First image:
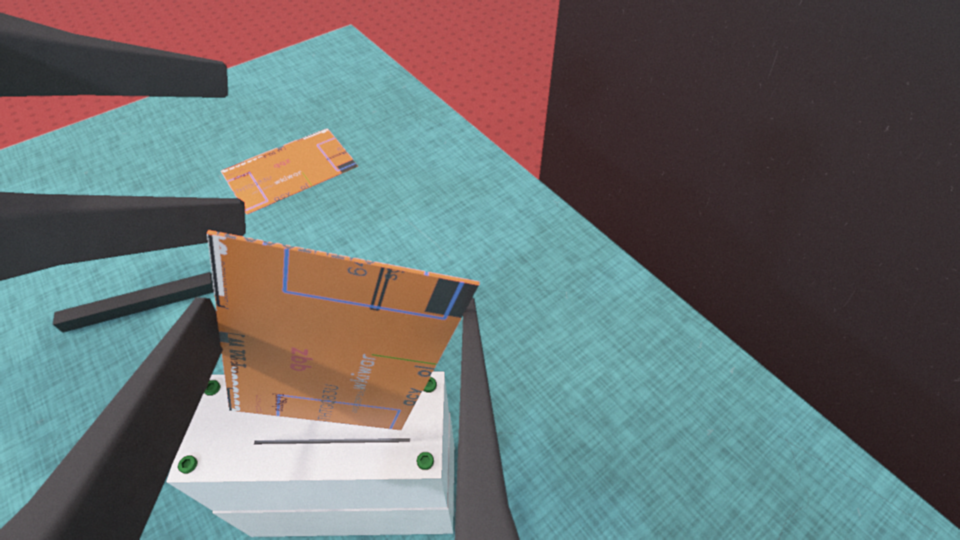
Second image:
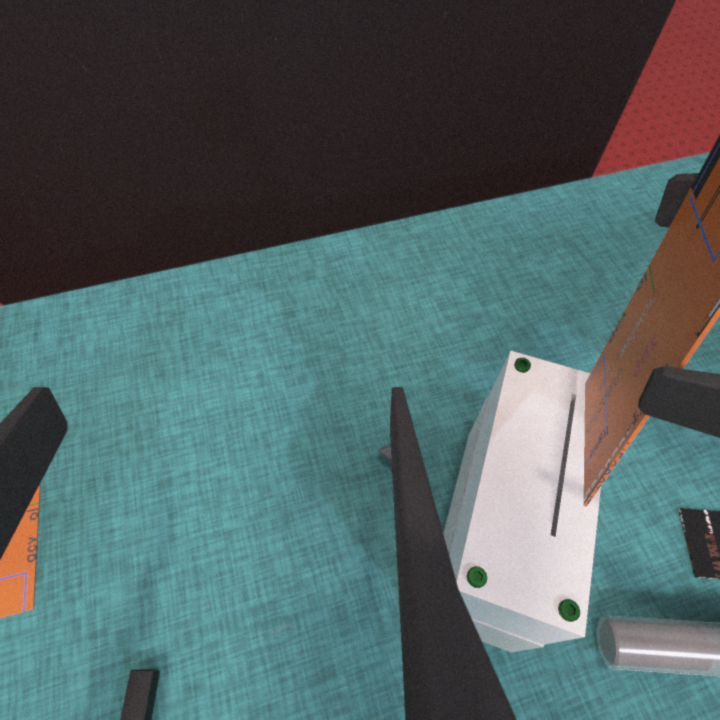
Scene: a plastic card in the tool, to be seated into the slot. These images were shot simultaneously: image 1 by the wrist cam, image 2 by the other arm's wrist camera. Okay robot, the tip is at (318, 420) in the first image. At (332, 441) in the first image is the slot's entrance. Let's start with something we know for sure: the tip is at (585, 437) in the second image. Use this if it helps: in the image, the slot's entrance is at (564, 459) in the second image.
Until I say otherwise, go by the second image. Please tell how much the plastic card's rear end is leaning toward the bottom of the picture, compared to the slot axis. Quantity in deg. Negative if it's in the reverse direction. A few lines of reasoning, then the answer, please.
Tip at (585, 437)
50 mm back along its center line: (662, 310)
If it were straight, that would be at (666, 353)
The difference has a component of 52.4 px toward the top of the picture
At about 3.59 px/mm, that's 52.4 / 3.59 = 14.6 mm
Its rear end leans asin(14.6 / 50) = 17° that way, so its tip points toward the bottom of the picture
So: -17

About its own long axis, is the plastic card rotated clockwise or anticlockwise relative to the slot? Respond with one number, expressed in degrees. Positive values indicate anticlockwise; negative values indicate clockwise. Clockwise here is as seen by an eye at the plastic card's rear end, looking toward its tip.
-1

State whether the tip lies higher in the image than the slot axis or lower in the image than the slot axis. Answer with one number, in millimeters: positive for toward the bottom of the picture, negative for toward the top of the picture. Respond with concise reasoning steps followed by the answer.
Tip at (585, 437), slot at (564, 459)
Gap along the axis ≈ 19.4 mm
Pushed straight in, it lands at (564, 460)
Its miss has a component of 0.2 px toward the bottom of the picture
Scale that way ≈ 2.8 px/mm
Offset = 0.2 / 2.8 = 0.1 mm
So: 0.1

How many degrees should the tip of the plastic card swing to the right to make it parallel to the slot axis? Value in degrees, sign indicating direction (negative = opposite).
5
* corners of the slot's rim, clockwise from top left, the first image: (256, 440), (408, 437), (408, 442), (255, 444)
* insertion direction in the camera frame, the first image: [0.00, 0.61, 0.80]
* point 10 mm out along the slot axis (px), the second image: (574, 449)
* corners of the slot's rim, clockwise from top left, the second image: (571, 394), (576, 396), (555, 535), (550, 533)
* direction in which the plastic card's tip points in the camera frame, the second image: [-0.10, 0.75, 0.66]
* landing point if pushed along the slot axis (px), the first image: (331, 441)

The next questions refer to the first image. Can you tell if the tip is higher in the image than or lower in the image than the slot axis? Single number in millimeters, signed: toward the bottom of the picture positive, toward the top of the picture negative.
0.0
